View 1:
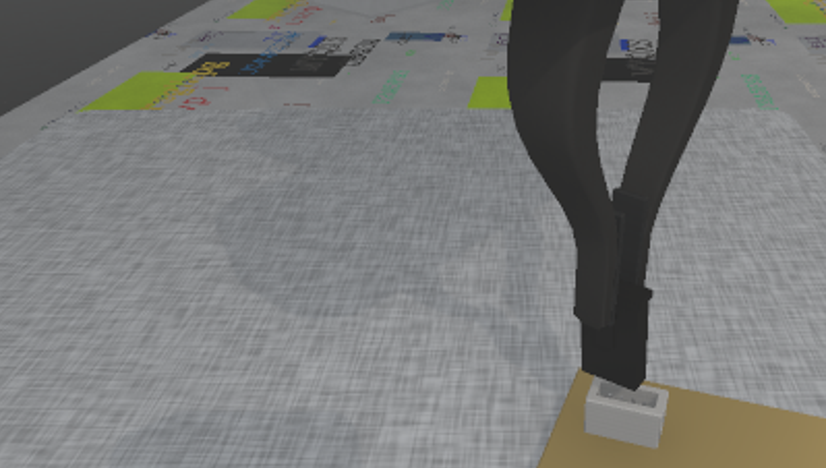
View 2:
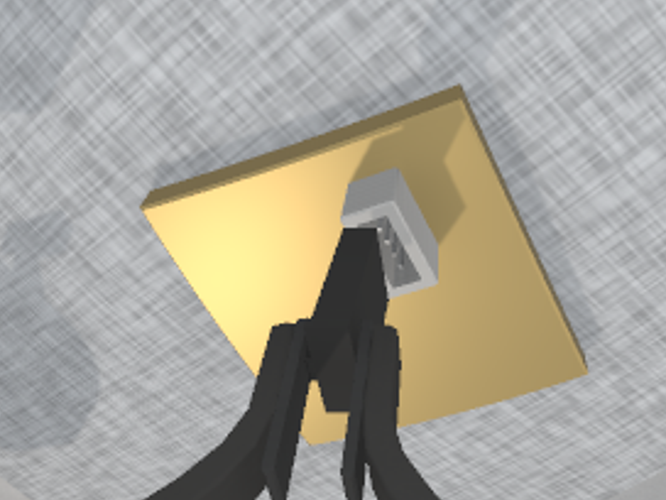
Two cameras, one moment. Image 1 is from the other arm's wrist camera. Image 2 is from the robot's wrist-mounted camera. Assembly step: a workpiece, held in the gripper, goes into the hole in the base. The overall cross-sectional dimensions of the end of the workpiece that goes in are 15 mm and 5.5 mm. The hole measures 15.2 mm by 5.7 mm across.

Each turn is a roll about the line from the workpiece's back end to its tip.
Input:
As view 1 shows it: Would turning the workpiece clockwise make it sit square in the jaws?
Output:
Yes
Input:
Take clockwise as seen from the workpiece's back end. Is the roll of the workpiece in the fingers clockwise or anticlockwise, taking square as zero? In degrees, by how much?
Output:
3.7° anticlockwise
